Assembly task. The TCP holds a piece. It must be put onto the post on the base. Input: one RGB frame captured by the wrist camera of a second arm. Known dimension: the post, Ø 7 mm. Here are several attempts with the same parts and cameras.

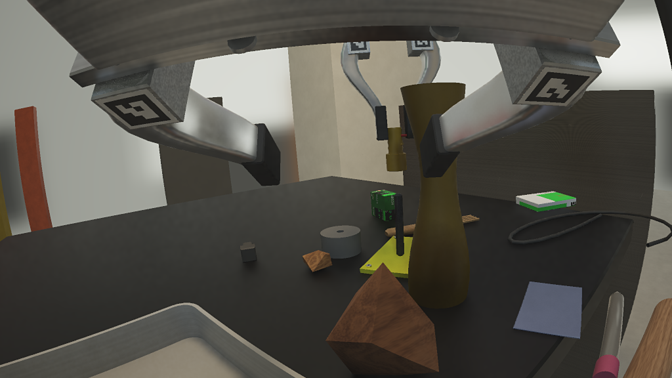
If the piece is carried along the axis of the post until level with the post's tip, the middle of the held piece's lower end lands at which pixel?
(398, 193)
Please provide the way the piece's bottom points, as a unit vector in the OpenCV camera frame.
[0.08, 0.98, 0.18]

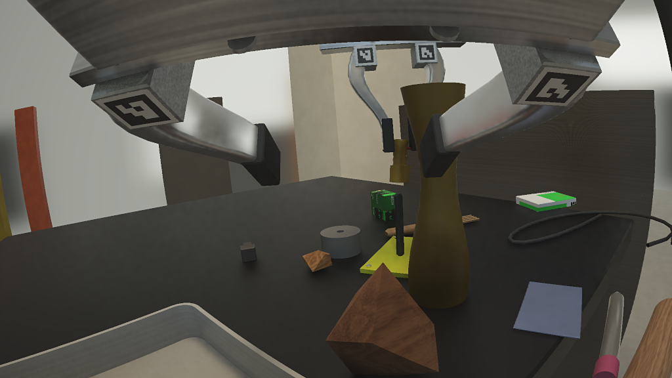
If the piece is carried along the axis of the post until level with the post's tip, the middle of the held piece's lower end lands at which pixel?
(400, 193)
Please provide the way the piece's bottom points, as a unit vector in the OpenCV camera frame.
[-0.02, 1.00, 0.08]

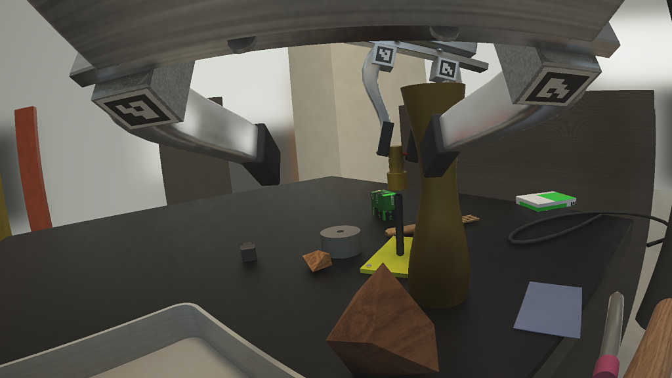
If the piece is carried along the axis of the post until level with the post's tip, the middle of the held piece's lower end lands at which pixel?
(398, 193)
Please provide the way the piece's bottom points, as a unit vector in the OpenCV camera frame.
[0.11, 0.97, 0.21]

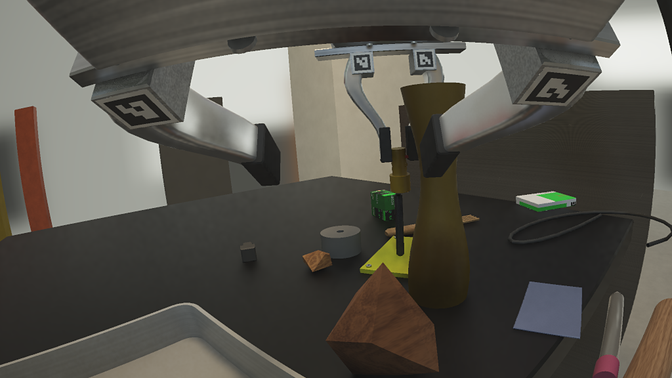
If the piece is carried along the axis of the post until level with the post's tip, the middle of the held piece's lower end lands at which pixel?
(400, 194)
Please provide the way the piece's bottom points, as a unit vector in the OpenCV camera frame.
[0.11, 0.96, 0.27]

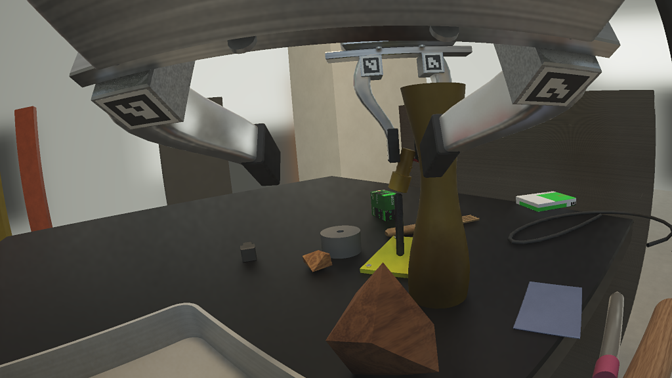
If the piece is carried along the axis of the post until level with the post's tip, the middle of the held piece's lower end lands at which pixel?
(397, 193)
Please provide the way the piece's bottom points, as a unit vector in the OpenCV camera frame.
[-0.24, 0.94, 0.22]

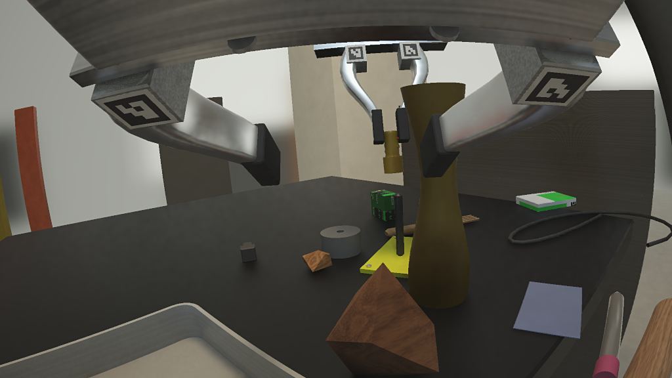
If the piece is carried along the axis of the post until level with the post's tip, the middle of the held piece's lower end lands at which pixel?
(395, 191)
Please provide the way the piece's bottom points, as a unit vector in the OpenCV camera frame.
[0.10, 0.99, 0.10]

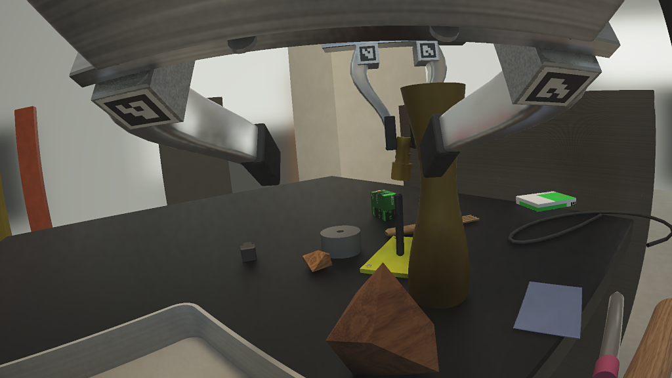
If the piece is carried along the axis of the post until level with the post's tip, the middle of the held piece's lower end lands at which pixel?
(401, 192)
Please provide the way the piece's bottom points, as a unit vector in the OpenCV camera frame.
[-0.05, 0.98, 0.19]

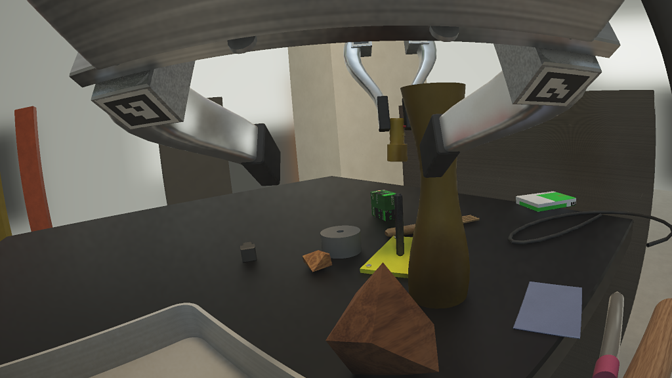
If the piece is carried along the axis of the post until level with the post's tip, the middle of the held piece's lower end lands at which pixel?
(399, 193)
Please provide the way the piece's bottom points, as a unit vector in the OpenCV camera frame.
[0.03, 0.98, 0.18]
